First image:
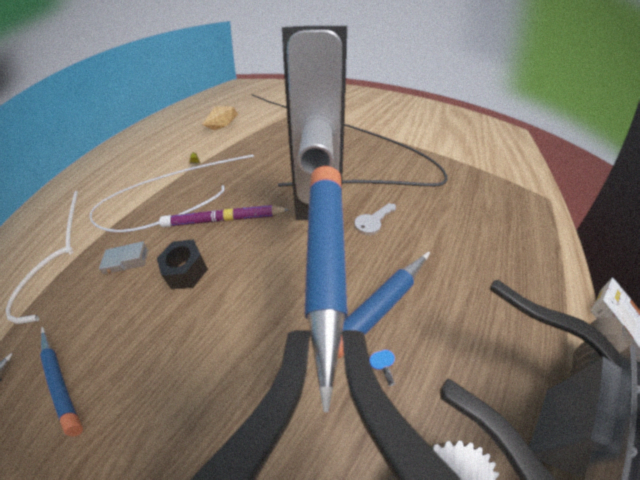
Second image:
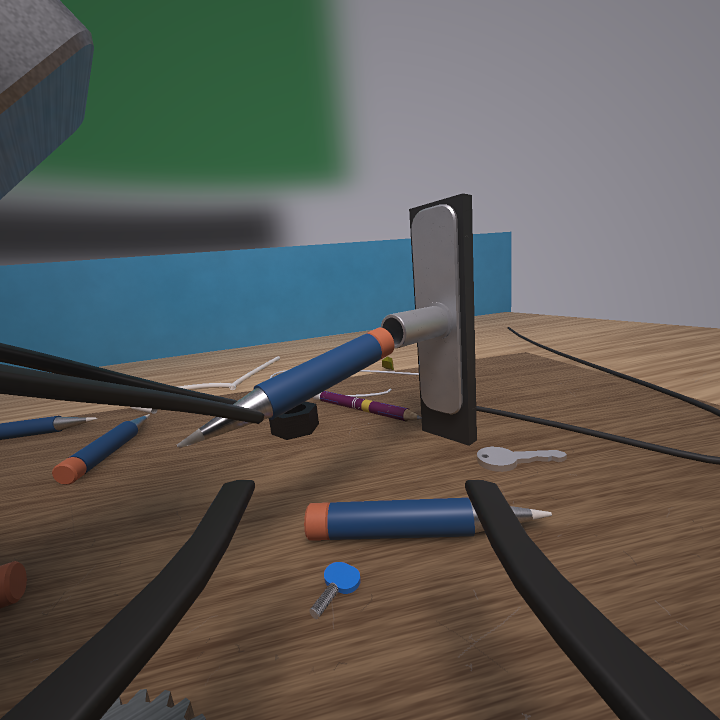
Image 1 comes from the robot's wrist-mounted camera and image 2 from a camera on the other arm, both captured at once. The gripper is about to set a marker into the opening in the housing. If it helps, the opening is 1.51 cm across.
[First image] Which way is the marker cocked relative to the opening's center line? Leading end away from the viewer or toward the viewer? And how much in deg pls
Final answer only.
Toward, 10°
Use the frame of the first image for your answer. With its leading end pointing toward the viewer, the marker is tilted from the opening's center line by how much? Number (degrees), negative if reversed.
+10
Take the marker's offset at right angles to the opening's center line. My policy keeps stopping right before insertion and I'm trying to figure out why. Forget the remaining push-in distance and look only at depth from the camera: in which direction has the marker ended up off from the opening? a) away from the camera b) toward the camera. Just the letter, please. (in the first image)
a
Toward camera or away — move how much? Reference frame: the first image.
2.2 mm toward the camera.
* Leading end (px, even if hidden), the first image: (325, 176)
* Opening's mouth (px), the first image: (315, 160)
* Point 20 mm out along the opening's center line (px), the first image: (313, 181)
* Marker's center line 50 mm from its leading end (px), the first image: (325, 268)
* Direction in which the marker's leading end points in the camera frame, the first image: [0.00, -0.82, 0.58]
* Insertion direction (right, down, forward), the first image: [0.00, -0.71, 0.71]
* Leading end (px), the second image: (384, 340)
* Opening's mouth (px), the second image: (392, 331)
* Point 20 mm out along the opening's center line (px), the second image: (364, 338)
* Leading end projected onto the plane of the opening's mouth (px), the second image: (400, 336)
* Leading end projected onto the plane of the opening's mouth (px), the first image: (325, 164)
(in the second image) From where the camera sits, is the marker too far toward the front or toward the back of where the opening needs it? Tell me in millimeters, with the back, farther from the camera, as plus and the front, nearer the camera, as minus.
-4.6 mm
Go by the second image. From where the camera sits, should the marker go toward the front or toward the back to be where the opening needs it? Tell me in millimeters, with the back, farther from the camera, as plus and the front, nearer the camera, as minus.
+4.6 mm
